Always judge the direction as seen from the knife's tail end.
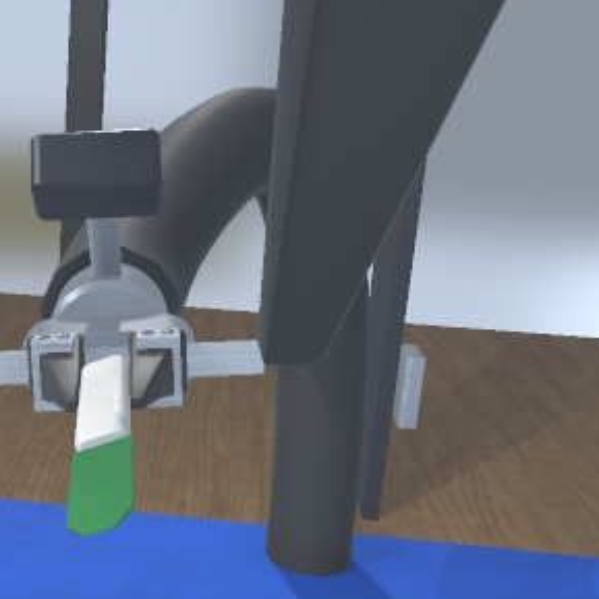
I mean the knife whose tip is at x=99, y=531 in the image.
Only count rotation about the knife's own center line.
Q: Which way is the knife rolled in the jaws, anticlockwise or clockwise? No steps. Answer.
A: Clockwise
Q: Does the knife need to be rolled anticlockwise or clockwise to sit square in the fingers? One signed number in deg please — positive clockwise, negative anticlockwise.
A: -17
